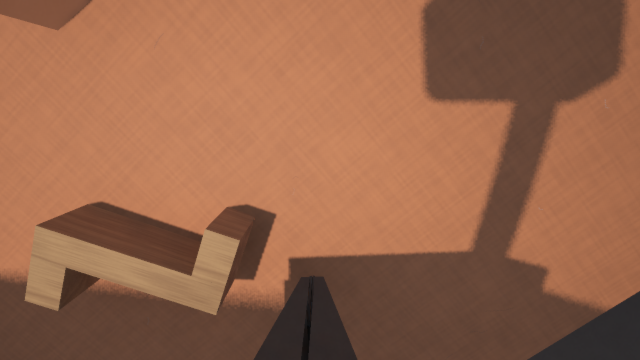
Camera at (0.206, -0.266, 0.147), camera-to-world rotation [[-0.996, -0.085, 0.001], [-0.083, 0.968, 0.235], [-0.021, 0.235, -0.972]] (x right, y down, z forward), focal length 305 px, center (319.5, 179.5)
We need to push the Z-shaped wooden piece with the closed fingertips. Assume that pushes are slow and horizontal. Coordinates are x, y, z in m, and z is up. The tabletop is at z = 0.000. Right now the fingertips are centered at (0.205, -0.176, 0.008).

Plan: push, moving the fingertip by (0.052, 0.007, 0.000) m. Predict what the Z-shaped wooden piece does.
It slides, and turns clockwise by about 10° (seen from above).
